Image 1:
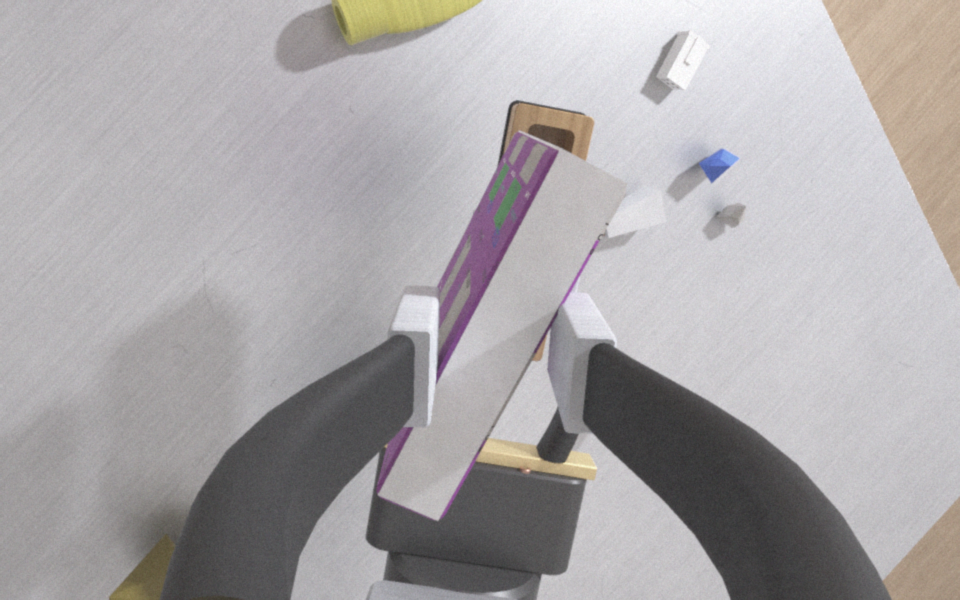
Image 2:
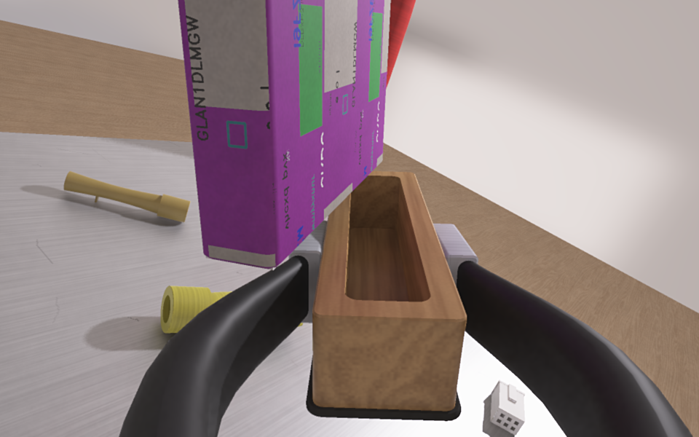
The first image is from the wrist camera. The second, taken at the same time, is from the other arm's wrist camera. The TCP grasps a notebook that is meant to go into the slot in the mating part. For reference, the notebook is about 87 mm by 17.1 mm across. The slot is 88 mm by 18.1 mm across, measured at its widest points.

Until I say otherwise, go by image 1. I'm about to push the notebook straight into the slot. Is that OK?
No. Twist the notebook 16.5 degrees anticlockwise, as seen from its back end. Move the notebook 18.5 mm to the right. Then push it straight in.
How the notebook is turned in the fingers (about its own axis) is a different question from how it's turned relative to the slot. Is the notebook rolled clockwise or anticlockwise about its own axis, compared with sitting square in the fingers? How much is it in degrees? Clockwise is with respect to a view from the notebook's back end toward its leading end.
clockwise, 24.1 degrees
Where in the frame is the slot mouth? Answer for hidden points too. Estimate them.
(529, 239)
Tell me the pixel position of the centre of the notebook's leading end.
(483, 243)
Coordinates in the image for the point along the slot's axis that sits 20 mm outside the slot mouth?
(534, 250)
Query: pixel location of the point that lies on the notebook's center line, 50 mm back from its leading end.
(486, 274)
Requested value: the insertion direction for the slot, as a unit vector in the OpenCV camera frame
[-0.01, -0.28, 0.96]
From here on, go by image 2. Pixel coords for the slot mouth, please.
(380, 219)
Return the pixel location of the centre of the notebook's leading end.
(316, 197)
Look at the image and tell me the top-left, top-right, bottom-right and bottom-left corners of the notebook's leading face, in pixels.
(204, 259), (340, 157), (380, 161), (272, 271)
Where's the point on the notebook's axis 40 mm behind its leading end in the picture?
(316, 44)
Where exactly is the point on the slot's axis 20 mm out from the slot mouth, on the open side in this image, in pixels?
(383, 152)
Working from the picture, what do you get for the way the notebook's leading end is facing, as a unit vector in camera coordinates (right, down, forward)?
[-0.02, 0.93, 0.38]
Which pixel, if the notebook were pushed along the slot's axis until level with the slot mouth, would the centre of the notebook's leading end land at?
(316, 222)
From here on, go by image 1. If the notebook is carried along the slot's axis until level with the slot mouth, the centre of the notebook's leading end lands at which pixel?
(483, 239)
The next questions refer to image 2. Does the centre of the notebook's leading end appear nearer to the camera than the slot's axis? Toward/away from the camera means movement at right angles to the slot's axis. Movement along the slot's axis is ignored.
yes
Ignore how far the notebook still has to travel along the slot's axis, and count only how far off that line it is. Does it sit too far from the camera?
No.
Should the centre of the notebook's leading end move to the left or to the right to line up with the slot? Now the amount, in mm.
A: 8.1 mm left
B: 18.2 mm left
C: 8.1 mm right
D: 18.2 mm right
D
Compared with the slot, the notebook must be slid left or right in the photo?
Right
